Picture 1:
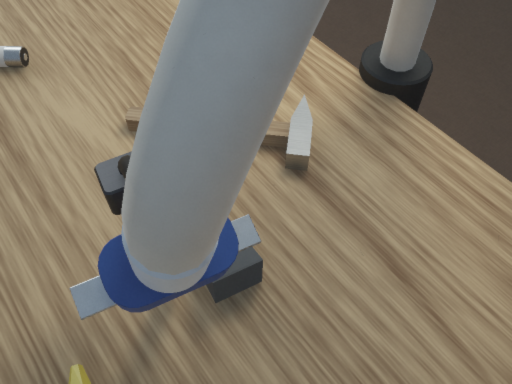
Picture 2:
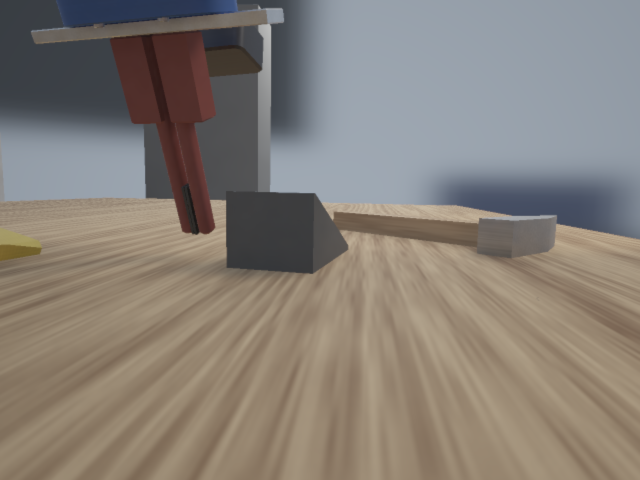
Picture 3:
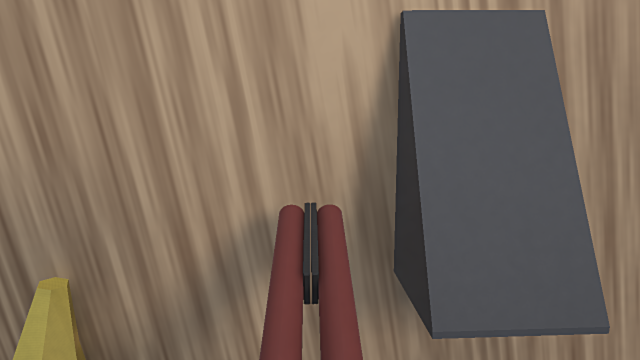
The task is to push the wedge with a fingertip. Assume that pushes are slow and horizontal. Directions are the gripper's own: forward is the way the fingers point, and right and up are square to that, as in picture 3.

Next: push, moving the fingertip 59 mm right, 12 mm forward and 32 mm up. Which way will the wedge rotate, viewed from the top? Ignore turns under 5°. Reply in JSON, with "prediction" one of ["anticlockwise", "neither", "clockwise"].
{"prediction": "clockwise"}

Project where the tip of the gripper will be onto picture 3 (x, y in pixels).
(501, 107)

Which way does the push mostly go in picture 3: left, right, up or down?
right

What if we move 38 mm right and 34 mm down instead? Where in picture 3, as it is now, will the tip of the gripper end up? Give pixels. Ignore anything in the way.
(412, 289)
